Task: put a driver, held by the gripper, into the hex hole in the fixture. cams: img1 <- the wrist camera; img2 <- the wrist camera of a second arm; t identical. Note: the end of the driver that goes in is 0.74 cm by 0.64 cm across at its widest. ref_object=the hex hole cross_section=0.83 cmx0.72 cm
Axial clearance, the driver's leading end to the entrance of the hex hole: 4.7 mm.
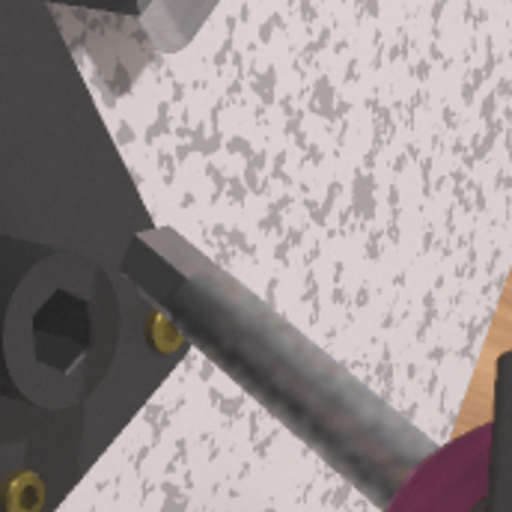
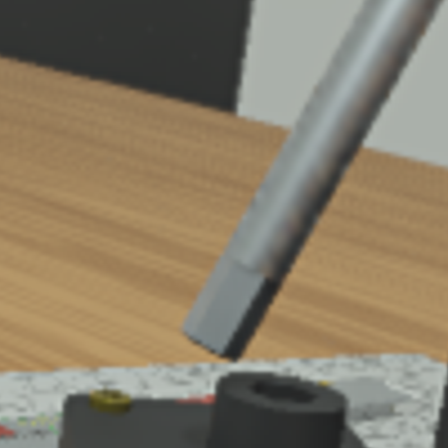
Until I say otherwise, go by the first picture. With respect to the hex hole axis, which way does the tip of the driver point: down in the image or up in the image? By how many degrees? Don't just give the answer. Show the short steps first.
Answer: Tip at (151, 257)
30 mm back along its center line: (327, 407)
If it were straight, that would be at (406, 316)
The difference has a component of 107.1 px down in the image
At about 11.34 px/mm, that's 107.1 / 11.34 = 9.4 mm
Its rear end leans asin(9.4 / 30) = 18° that way, so its tip points up in the image
Final answer: up, 18°
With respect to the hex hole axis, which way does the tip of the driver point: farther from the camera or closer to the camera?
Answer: farther
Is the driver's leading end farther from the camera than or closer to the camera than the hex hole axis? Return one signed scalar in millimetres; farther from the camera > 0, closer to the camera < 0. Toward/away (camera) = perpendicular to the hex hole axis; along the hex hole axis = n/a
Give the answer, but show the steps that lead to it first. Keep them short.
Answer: The first picture: tip at (151, 257), hex hole at (63, 331)
The second picture: tip at (208, 348), hex hole at (282, 391)
Let g be the gap along the axis, d the offset away from the first picture's camera, and s the offset downward in the first picture
s ≈ -8.9 mm
In the first picture it looks 6.3 mm out along the axis: 0.72 g + 0.69 d + 0.02 s = 6.3
In the second picture it looks -8.8 mm across the axis (right is positive): -0.82 d + 0.58 s = -8.8
Solving: g = 4.7 mm, d = 4.4 mm
Final answer: 4.4
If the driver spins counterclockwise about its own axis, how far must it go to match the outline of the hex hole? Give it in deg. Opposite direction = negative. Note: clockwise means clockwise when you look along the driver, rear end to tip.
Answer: 20
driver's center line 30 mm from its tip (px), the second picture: (344, 106)
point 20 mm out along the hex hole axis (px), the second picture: (312, 218)
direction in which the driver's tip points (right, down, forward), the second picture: [-0.49, 0.87, 0.08]
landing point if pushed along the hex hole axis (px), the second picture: (201, 388)
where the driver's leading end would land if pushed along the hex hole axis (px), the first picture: (114, 248)
